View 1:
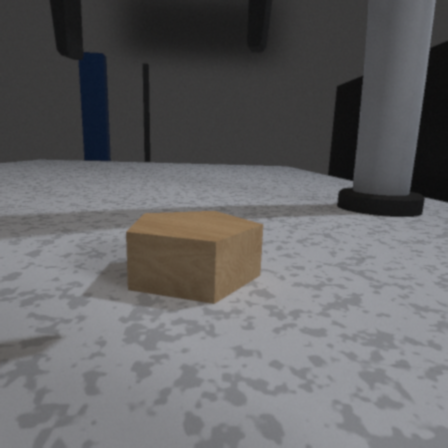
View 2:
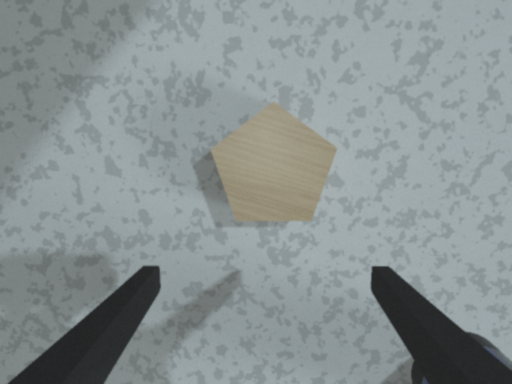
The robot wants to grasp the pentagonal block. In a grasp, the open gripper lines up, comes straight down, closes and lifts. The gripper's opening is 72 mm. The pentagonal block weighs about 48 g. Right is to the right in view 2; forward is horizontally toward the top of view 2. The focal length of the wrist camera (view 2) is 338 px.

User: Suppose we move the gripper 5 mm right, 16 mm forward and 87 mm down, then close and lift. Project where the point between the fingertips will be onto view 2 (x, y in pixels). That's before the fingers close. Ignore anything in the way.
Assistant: (273, 187)

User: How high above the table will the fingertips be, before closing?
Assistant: 11 mm

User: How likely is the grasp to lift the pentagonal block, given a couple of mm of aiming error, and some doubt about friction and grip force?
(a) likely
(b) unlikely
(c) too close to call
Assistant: a
